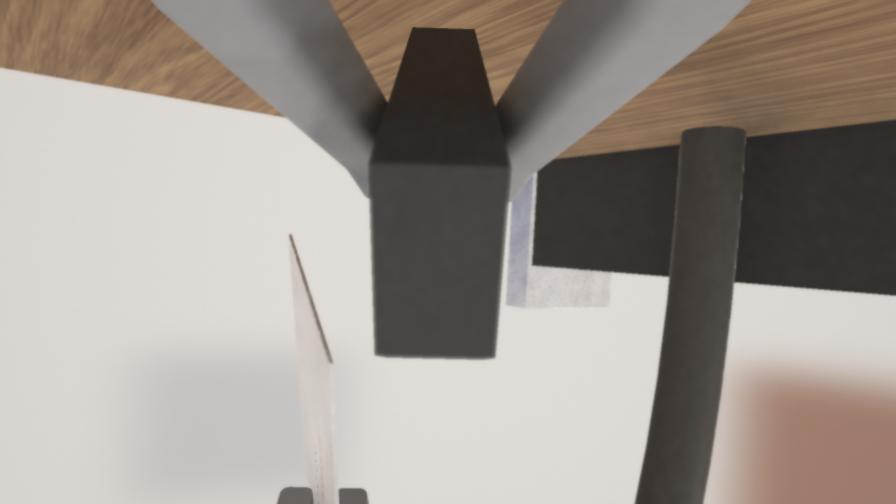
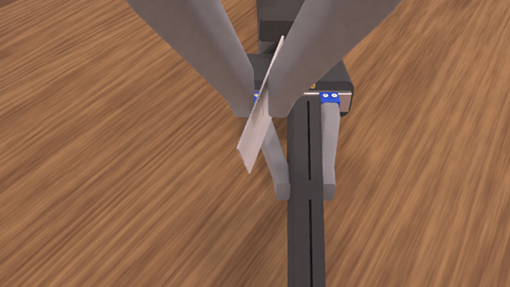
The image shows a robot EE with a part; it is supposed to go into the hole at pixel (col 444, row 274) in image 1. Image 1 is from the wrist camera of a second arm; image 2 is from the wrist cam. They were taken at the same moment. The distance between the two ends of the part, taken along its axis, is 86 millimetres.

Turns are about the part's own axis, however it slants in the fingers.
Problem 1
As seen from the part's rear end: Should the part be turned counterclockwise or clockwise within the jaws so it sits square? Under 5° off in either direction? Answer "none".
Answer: Counterclockwise
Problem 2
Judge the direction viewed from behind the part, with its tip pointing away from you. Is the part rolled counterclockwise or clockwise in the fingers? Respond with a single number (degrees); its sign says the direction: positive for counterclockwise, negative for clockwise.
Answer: -20
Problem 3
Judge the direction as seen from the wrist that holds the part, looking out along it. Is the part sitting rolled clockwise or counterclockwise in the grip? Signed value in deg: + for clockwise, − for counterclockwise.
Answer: +20
